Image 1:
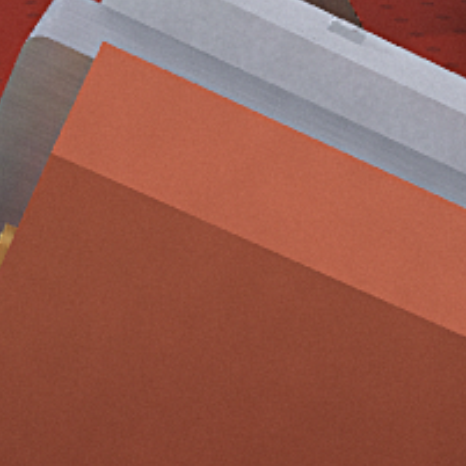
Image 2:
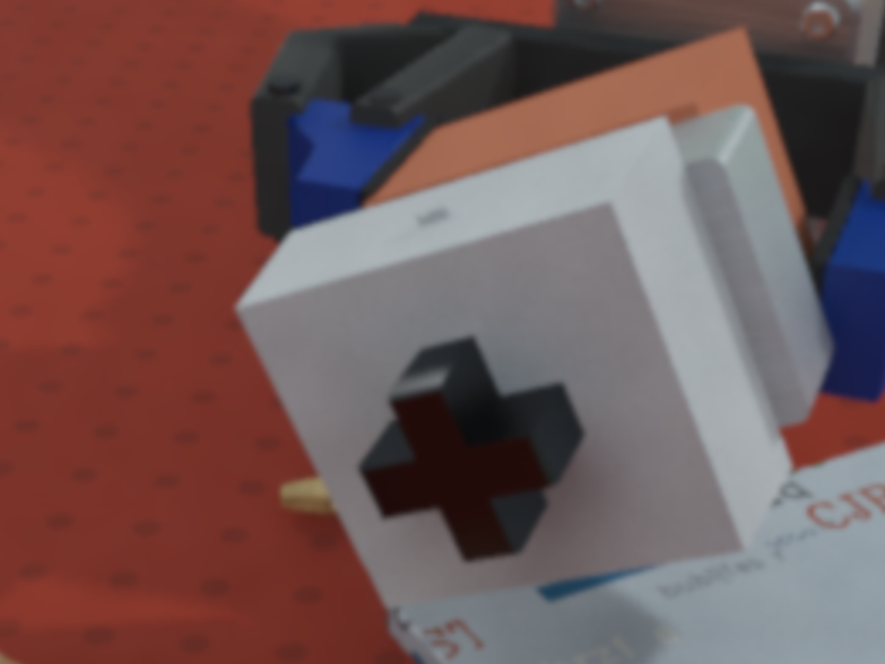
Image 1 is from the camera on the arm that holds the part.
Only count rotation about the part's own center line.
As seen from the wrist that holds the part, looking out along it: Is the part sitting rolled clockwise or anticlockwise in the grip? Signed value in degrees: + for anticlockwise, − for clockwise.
-25
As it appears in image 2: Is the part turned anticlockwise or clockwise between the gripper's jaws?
Anticlockwise
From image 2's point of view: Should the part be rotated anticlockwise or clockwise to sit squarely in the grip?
Clockwise
